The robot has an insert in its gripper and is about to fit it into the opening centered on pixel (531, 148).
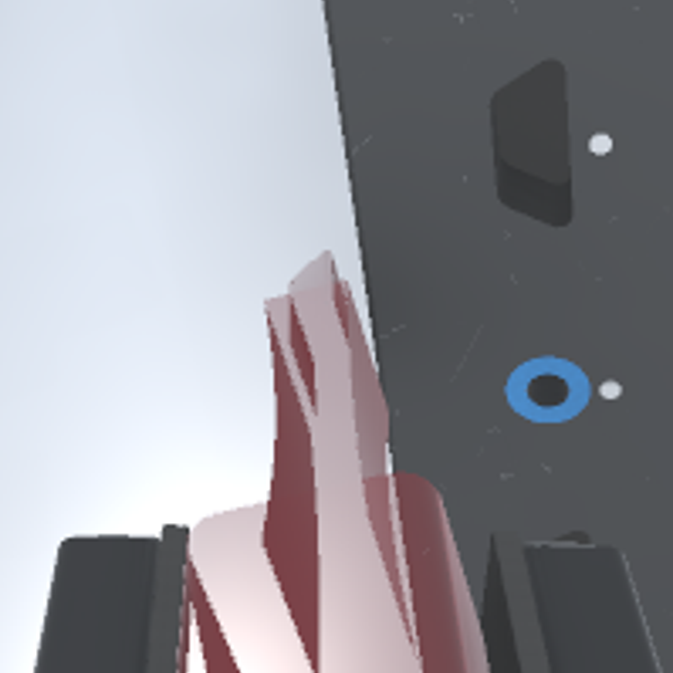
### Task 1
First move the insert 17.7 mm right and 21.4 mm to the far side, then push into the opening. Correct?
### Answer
No. That move goes the wrong way. Tilt the insert's back end 8.8 degrees left and 3.4 degrees to the far side, pivoting on its tip. Turn it 7.5 degrees clockwise, as seen from its back end. Shift the insert 17.7 mm right and 21.4 mm to the near side. Then push it straight in.
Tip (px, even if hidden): [325, 312]
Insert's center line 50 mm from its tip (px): [346, 664]
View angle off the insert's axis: 31.3 degrees
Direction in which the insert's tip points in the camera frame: [0.03, -0.53, 0.85]

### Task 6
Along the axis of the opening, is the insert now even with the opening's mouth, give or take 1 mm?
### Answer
Yes
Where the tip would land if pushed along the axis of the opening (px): [326, 309]
